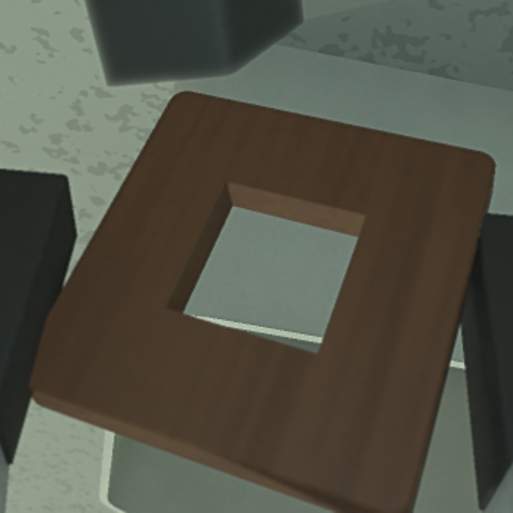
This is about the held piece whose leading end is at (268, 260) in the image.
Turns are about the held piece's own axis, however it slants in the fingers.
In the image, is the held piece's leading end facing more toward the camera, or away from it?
Toward
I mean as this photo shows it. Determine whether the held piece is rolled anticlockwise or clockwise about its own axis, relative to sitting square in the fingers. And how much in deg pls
Clockwise, 16 degrees
